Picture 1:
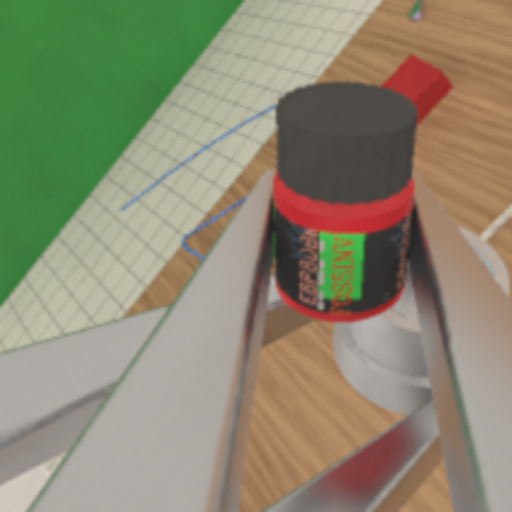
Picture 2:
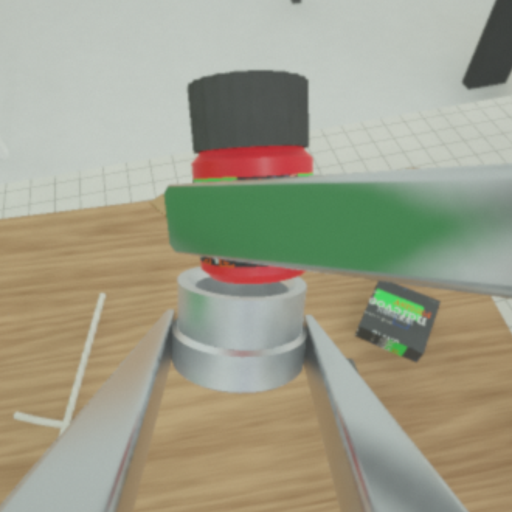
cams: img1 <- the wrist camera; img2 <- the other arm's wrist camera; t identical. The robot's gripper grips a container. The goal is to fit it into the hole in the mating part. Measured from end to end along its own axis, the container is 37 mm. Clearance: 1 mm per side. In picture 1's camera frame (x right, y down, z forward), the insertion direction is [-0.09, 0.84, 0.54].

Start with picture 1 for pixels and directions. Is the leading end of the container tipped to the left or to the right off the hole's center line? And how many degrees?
Right, 2.8°

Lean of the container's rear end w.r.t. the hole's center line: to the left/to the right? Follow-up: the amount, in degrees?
Left, 2.8°

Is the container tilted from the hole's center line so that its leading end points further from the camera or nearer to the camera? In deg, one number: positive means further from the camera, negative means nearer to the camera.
-6.4

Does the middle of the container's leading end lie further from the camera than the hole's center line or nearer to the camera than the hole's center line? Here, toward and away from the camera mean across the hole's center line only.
Nearer

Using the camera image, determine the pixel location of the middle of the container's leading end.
(339, 286)

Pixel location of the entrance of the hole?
(427, 269)

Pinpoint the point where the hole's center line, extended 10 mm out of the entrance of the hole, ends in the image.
(434, 235)

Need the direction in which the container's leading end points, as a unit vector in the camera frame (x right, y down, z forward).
[-0.05, 0.90, 0.44]

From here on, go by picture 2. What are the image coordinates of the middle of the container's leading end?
(258, 271)

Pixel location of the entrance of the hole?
(242, 279)

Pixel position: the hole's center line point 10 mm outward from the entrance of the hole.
(244, 245)

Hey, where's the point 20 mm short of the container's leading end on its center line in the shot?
(252, 177)

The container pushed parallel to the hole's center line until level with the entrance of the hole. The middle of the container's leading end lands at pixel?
(255, 310)

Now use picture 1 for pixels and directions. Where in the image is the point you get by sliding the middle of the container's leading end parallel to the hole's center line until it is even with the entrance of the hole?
(336, 319)
